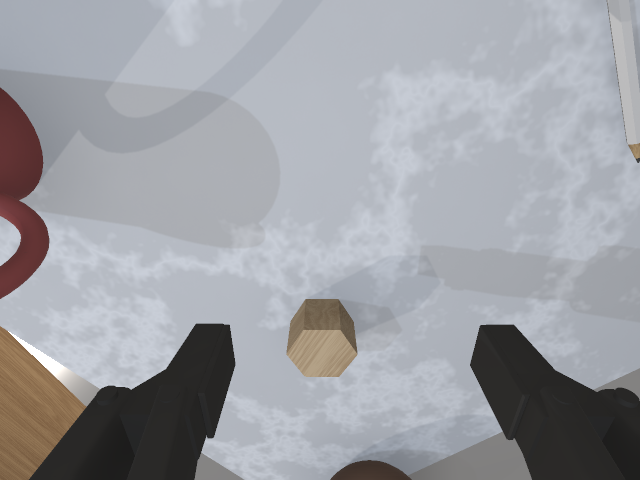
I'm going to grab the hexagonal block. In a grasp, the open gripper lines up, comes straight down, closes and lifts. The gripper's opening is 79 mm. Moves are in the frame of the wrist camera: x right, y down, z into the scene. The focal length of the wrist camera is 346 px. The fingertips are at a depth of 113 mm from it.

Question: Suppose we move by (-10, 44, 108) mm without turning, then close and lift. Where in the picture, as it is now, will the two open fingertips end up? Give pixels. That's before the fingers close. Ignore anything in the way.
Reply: (259, 361) and (382, 362)

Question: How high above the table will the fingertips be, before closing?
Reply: 8 mm

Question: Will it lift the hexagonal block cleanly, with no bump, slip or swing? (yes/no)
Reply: no
